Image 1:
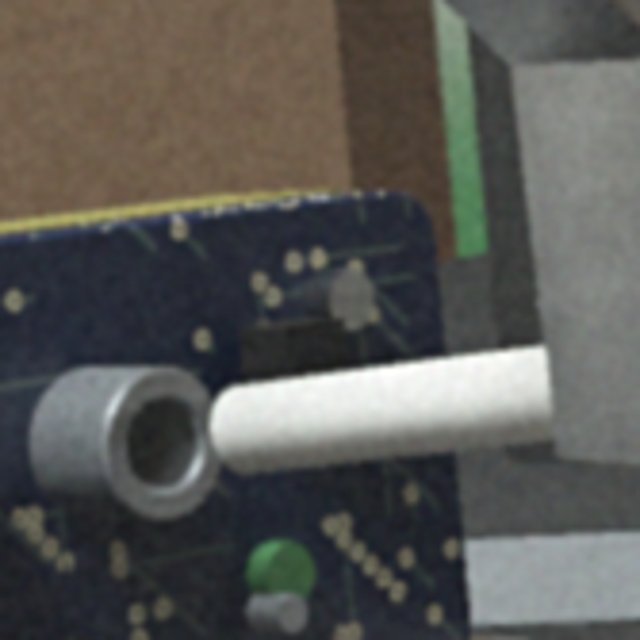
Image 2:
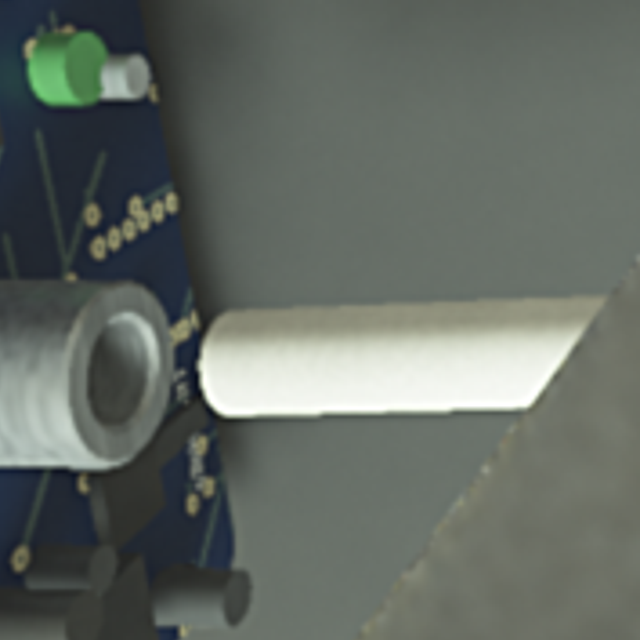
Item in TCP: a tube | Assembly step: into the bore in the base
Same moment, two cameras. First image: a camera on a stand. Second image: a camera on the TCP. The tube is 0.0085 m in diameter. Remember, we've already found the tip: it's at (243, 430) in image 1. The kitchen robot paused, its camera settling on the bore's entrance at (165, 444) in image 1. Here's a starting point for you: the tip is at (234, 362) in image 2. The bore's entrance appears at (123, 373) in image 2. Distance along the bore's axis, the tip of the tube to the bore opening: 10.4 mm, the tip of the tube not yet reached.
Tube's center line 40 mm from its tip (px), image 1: (538, 394)
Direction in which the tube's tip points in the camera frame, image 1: [-0.72, 0.17, 0.67]
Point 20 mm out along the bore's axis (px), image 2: (356, 375)
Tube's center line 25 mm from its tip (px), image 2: (520, 352)
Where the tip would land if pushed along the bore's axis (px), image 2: (111, 360)
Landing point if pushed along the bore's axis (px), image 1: (178, 429)

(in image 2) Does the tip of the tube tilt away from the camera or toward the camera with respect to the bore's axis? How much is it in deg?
Away, 6°

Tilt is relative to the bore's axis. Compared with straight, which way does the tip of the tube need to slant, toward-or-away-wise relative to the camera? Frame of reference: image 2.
Toward the camera

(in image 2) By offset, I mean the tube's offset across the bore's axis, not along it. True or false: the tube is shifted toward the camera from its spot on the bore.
True

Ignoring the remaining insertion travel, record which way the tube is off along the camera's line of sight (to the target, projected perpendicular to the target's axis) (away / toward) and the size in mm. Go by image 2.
Toward, 2 mm

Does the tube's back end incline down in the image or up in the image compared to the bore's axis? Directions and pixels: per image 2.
Up

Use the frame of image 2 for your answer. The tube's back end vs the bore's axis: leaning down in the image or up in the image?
Up

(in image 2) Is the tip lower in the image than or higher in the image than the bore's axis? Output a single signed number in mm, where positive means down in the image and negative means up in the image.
-1
